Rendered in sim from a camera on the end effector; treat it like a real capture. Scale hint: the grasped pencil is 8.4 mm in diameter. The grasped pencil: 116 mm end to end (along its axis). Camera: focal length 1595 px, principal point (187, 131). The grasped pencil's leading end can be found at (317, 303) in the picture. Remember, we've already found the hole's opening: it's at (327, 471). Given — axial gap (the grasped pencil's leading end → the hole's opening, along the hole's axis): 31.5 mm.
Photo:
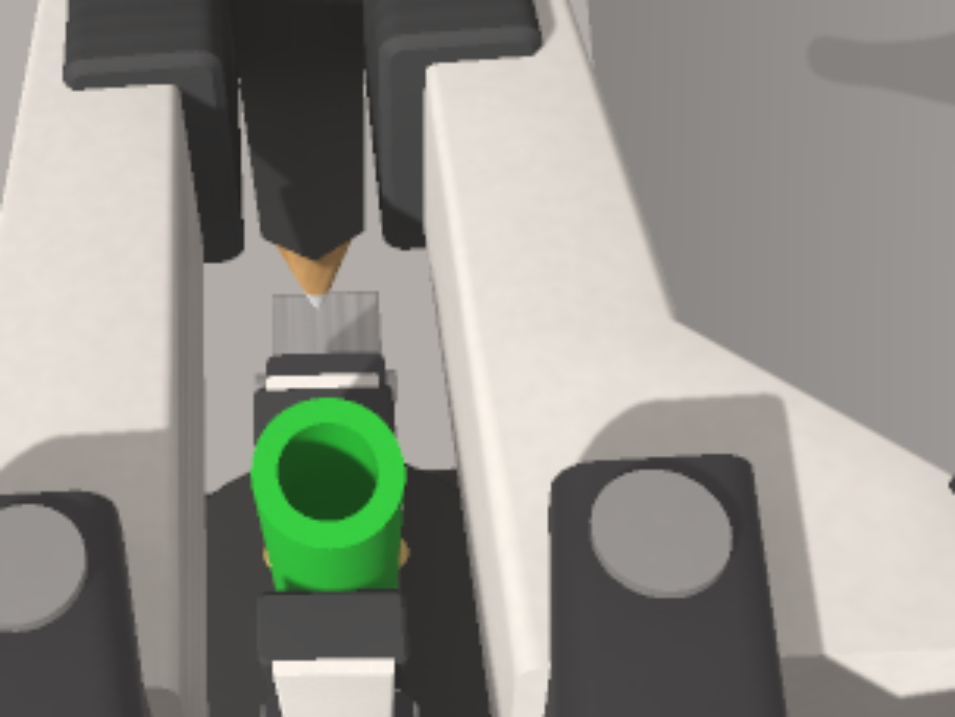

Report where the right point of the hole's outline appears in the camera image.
(378, 468)

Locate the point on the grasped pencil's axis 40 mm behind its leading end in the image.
(299, 46)

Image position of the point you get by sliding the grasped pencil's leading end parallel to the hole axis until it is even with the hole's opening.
(326, 424)

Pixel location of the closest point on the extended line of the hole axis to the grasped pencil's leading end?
(318, 358)

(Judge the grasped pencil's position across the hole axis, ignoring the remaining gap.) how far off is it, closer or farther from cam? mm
farther, 5 mm

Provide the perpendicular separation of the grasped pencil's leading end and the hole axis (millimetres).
5 mm
